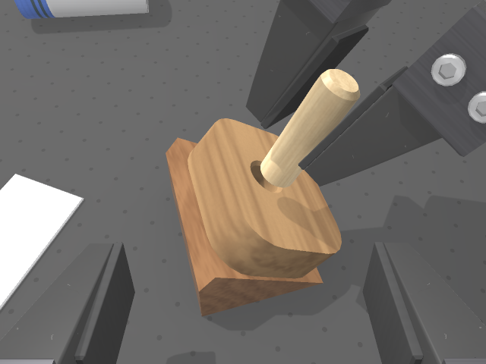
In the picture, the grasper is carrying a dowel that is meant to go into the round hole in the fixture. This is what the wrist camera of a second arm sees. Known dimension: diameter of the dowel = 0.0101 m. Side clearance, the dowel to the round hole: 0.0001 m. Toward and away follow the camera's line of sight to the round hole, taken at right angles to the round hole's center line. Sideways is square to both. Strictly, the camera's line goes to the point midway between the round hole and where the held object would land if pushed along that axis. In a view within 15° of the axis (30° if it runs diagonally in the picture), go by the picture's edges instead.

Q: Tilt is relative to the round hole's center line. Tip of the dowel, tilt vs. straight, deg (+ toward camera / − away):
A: -13°
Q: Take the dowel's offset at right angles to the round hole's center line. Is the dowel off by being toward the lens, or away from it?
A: Toward the lens, 10 mm.
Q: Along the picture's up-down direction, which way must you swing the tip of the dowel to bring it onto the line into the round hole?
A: Upward
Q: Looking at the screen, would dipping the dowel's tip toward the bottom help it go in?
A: No
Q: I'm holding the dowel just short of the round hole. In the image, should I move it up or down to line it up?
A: up
